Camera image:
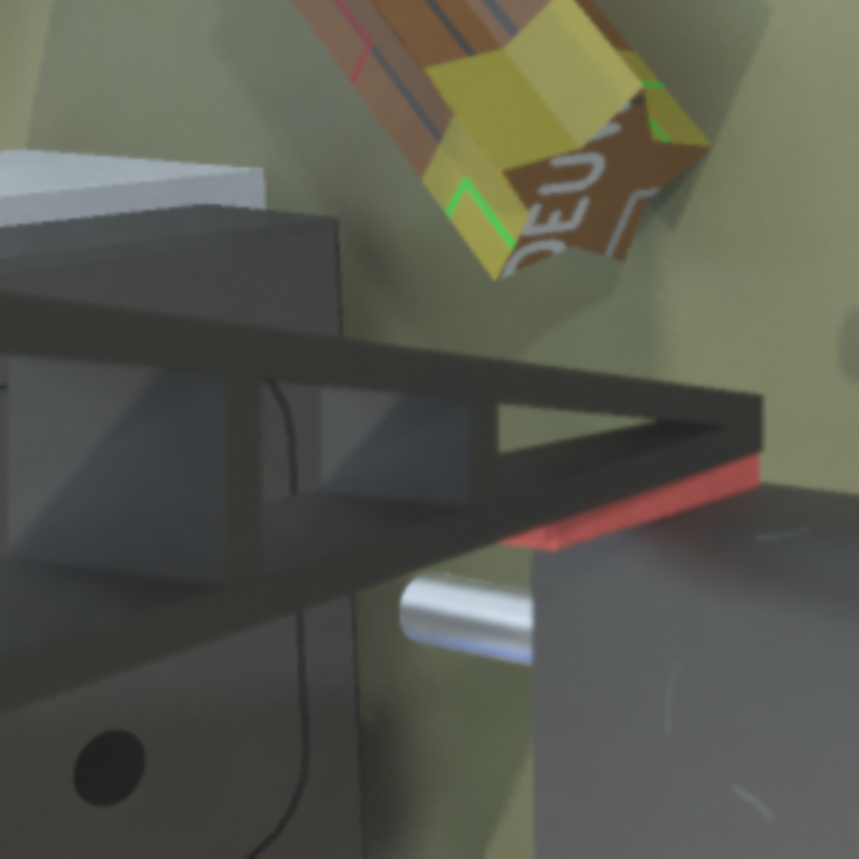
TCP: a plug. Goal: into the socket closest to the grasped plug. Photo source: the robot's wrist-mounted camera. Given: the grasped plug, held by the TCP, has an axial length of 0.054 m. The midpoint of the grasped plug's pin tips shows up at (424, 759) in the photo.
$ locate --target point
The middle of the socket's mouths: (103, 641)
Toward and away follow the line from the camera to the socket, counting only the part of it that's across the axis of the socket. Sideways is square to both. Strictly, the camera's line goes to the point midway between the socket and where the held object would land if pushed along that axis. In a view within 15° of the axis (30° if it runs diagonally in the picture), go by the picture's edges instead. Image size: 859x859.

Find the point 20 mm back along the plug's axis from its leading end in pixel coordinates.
(647, 813)
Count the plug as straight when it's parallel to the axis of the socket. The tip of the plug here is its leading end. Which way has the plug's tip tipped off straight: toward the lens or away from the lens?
Toward the lens, by 5°.
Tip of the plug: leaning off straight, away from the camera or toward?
Toward
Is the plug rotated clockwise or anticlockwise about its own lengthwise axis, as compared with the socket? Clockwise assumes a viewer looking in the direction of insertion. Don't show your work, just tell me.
Clockwise
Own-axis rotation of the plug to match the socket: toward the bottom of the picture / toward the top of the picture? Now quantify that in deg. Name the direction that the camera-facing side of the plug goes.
3 deg down
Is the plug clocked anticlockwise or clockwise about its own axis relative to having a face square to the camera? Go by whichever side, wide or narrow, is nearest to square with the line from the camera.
Anticlockwise
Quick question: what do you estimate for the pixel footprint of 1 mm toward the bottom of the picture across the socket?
14.5
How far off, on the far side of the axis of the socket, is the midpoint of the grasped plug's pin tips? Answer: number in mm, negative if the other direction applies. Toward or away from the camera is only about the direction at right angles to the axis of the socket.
-0.5
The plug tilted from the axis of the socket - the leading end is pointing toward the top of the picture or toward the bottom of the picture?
Down
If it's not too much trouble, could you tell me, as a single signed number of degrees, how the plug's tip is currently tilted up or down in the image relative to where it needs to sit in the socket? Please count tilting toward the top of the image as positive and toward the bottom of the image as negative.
-4°
